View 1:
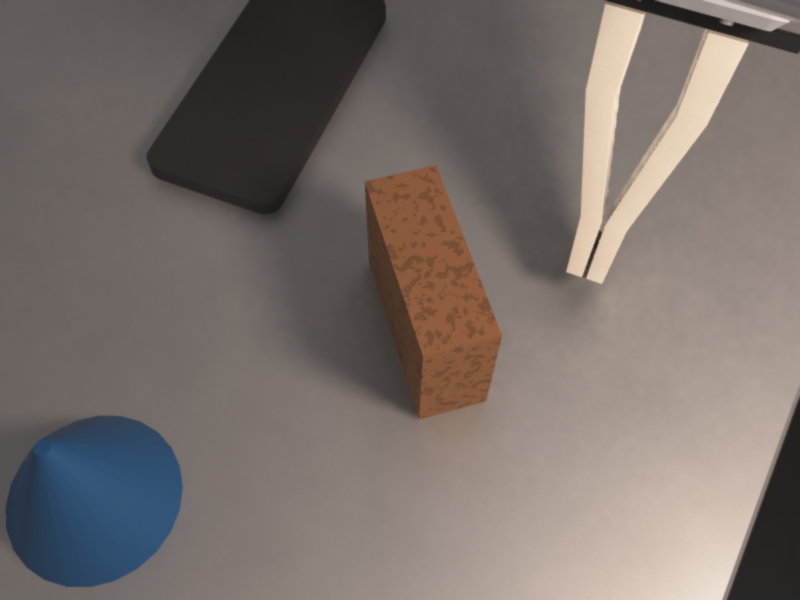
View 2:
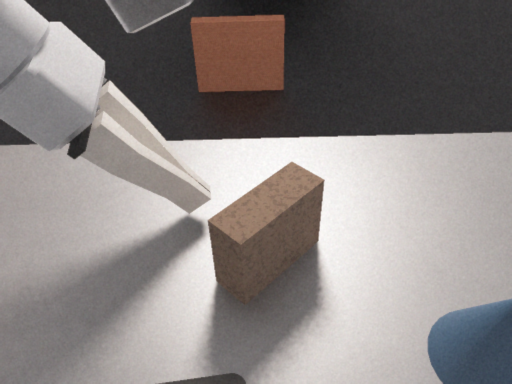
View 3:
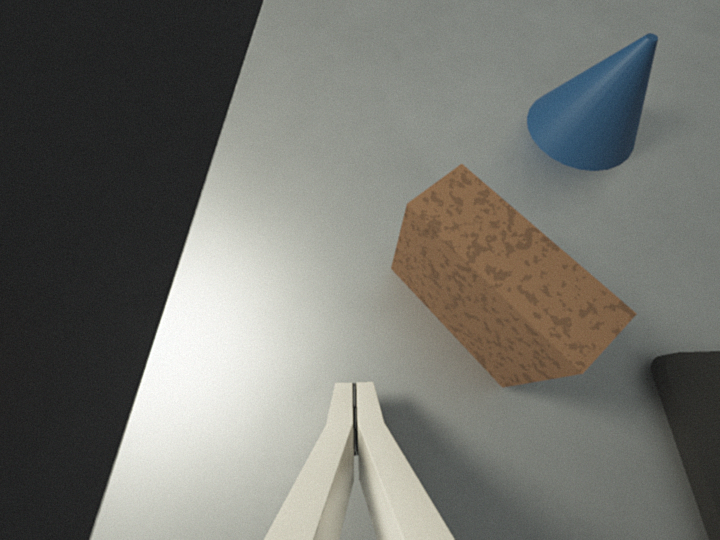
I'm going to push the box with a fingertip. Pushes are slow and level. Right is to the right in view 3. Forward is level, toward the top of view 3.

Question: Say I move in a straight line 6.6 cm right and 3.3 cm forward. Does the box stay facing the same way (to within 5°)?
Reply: No.
